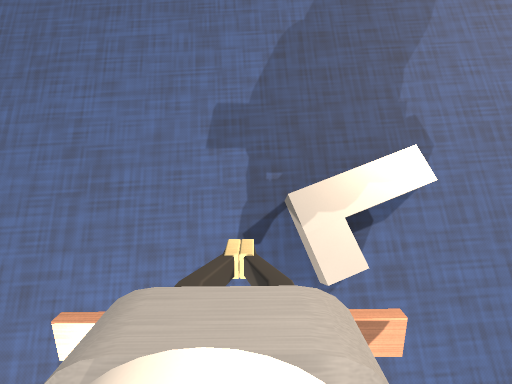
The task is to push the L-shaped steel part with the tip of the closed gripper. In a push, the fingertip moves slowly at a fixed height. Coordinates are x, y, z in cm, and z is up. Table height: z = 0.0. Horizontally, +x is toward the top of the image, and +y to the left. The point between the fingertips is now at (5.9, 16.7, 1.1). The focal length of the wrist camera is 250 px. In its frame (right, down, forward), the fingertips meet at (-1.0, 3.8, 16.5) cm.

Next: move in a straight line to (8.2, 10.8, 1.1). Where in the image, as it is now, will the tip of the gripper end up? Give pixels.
(328, 214)

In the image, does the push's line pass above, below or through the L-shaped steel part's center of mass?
Through it

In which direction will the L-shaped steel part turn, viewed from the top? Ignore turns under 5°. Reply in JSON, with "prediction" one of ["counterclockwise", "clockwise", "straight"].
{"prediction": "straight"}
